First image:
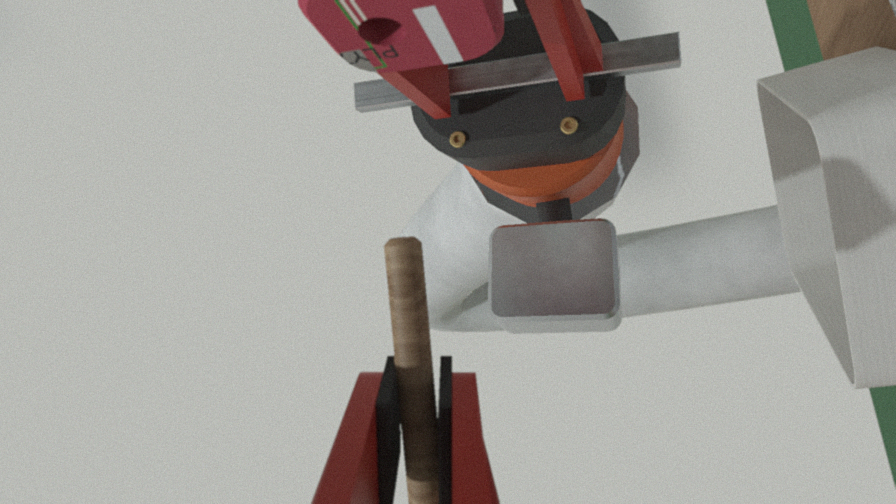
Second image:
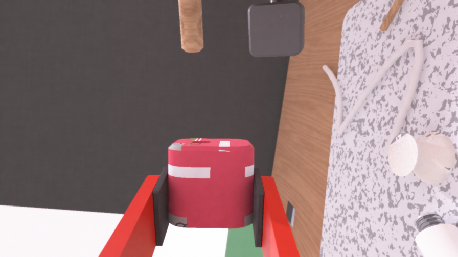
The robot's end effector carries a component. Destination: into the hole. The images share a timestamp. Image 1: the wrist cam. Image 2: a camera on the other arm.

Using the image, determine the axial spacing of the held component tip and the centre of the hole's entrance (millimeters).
31 mm

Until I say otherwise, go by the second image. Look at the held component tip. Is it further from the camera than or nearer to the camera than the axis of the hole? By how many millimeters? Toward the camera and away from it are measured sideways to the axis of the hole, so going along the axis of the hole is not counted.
nearer, 15 mm

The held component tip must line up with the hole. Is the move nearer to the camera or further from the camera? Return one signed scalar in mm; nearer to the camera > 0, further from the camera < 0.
-15

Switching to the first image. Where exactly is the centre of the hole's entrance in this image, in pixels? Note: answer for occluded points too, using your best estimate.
[381, 31]

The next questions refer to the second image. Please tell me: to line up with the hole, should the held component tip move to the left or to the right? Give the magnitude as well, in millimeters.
right, 3 mm

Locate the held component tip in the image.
[192, 51]

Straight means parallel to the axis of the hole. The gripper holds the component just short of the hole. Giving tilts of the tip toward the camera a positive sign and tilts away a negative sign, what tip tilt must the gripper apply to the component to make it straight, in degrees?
+21°

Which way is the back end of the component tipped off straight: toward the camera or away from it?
The back end is tipped toward the camera.

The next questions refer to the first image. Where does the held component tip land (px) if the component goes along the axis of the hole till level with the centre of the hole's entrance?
[405, 78]

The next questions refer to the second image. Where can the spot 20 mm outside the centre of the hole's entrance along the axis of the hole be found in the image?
[201, 87]

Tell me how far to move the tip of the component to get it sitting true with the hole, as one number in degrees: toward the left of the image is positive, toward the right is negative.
3°

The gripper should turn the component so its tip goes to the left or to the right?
So the tip goes to the left.

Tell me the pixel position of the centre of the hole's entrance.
[201, 142]

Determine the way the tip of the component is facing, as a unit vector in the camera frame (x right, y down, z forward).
[0.01, 0.90, 0.43]

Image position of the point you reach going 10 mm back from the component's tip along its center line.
[190, 17]

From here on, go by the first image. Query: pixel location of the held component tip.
[402, 237]

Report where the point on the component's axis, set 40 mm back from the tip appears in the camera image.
[422, 457]

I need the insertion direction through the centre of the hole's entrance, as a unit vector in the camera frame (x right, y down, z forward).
[0.00, -0.97, 0.25]

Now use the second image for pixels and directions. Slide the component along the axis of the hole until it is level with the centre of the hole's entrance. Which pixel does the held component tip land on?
[192, 147]

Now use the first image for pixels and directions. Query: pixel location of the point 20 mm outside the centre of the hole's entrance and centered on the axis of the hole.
[378, 146]

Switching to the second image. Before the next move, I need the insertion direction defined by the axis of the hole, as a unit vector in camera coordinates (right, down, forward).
[-0.01, 1.00, 0.07]

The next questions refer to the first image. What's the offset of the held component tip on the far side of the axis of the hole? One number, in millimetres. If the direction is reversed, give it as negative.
15

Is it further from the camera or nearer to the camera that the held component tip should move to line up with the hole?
nearer
